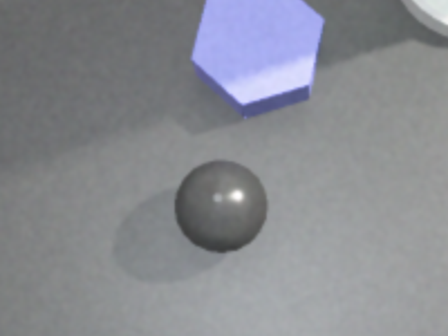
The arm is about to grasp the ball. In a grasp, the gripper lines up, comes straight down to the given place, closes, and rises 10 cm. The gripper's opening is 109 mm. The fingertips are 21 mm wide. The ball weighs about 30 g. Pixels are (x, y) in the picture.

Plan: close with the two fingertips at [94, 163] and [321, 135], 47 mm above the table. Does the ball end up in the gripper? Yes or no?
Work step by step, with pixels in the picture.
Way in: clear.
Between the pads: nothing. They close 5 mm short of it.
Answer: No
